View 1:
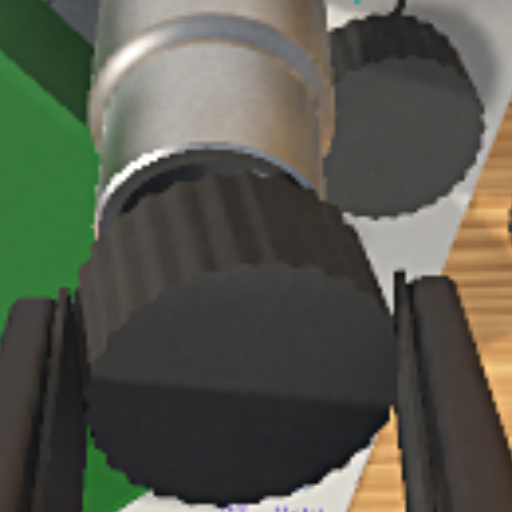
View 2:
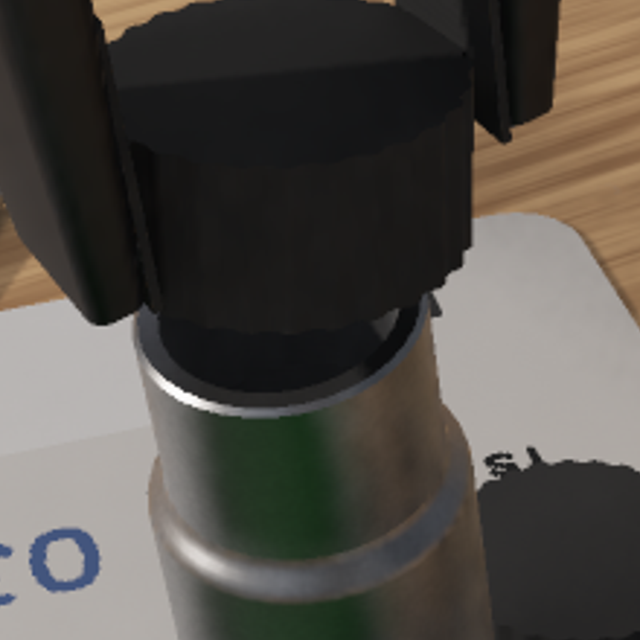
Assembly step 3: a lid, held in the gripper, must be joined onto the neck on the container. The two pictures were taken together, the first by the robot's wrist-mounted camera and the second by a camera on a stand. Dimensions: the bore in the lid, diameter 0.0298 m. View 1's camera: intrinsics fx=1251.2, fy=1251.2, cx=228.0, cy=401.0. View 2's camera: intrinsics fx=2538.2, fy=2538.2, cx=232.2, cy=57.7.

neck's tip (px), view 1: (210,239)
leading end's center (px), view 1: (222,301)
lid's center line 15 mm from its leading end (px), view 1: (244,385)
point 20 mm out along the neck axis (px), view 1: (209,360)
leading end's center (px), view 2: (283,231)
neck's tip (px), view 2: (278,306)
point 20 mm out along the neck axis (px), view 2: (249,144)
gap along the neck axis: 10 mm
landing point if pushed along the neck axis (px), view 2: (297,307)
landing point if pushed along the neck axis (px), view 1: (222,245)

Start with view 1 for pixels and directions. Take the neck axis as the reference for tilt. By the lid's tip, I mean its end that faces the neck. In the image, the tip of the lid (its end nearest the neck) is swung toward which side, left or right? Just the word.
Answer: left

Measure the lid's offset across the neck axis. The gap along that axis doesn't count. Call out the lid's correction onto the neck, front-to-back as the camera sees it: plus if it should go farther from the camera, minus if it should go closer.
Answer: -1 mm

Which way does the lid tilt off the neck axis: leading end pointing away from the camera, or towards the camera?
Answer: away
